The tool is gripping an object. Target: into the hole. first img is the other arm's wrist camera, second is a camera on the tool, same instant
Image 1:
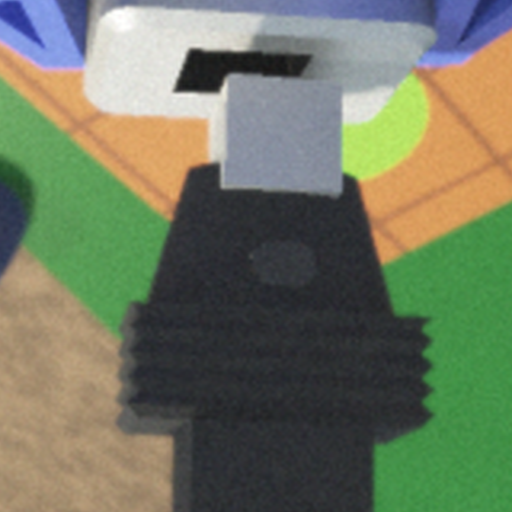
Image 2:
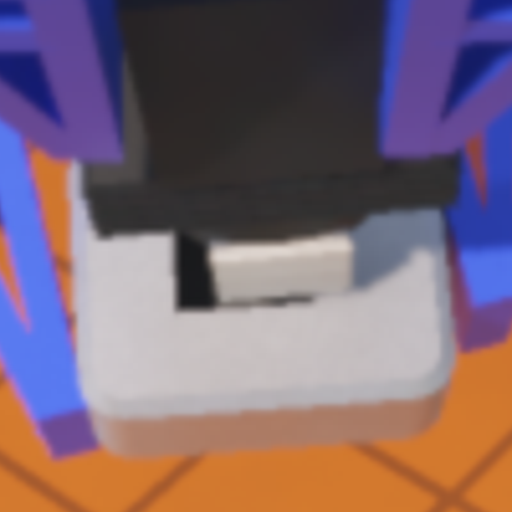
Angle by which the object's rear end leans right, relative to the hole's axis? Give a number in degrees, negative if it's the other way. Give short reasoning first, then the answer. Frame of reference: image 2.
Tip at (280, 236)
30 mm back along its center line: (265, 106)
If it were straight, that would be at (279, 105)
The difference has a component of 14.3 px left
At about 13.14 px/mm, that's 14.3 / 13.14 = 1.1 mm
Its rear end leans asin(1.1 / 30) = 2° that way, so its tip points right
So: -2
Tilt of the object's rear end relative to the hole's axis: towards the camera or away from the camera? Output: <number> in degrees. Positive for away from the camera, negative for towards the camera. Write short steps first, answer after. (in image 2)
Tip at (280, 236)
30 mm back along its center line: (265, 106)
If it were straight, that would be at (279, 105)
The difference has a component of 0.4 px towards the camera
At about 12.13 px/mm, that's 0.4 / 12.13 = 0.0 mm
Its rear end leans asin(0.0 / 30) = 0° that way
So: 0
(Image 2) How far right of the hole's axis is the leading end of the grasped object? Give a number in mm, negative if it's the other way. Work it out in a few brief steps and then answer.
Tip at (280, 236), hole at (240, 242)
Gap along the axis ≈ 2.1 mm
Pushed straight in, it lands at (280, 244)
Its miss has a component of 39.7 px right
Scale that way ≈ 11.23 px/mm
Offset = 39.7 / 11.23 = 3.5 mm
So: 3.5
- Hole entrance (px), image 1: (240, 74)
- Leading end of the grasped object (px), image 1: (274, 96)
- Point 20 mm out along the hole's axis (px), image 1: (243, 266)
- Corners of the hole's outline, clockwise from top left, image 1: (188, 48), (313, 54), (288, 97), (171, 92)
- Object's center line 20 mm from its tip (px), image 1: (271, 289)
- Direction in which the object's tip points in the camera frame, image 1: [0.01, -0.93, 0.37]
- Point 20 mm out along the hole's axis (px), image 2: (236, 161)
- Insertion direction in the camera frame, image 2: [-0.02, 0.37, 0.93]
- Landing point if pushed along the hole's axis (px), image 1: (273, 77)
